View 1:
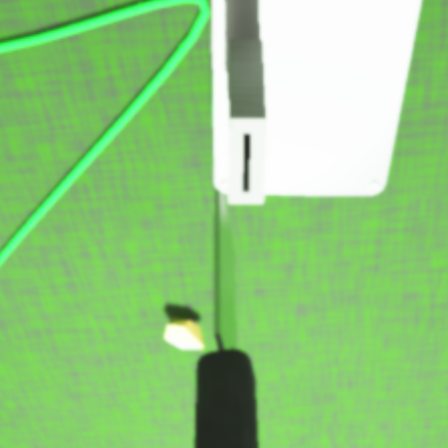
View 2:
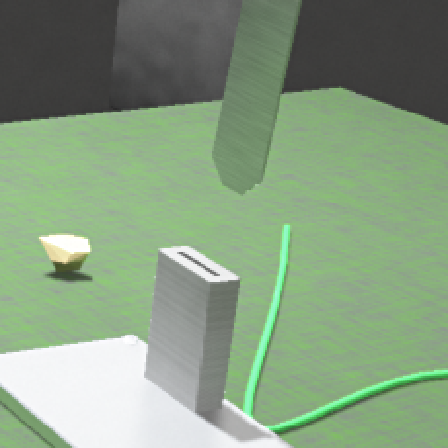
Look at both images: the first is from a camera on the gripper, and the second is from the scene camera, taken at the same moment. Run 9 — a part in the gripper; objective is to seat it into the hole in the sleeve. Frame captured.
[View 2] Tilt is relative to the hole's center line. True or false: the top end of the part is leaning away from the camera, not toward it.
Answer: False
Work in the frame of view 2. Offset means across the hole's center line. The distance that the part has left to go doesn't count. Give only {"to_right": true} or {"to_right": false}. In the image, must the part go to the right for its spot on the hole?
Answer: {"to_right": false}
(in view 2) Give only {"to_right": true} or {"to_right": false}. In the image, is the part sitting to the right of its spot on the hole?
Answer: {"to_right": true}
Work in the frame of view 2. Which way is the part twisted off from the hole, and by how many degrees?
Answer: Counterclockwise, 11.7°
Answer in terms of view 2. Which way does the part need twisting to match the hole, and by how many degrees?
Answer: Clockwise, 11.7°
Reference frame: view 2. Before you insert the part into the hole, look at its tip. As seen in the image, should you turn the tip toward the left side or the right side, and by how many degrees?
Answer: The right side, 3.8 degrees
